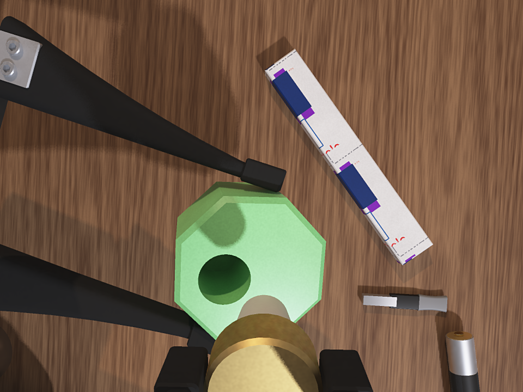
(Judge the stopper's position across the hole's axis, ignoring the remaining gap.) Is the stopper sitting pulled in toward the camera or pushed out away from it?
Pushed out away from the camera, 3 mm.
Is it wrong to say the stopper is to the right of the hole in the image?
No
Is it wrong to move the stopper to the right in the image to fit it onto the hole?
Yes
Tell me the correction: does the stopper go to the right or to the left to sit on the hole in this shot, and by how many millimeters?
To the left, 8 millimeters
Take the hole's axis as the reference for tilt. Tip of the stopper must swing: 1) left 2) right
1
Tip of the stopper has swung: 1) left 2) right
2
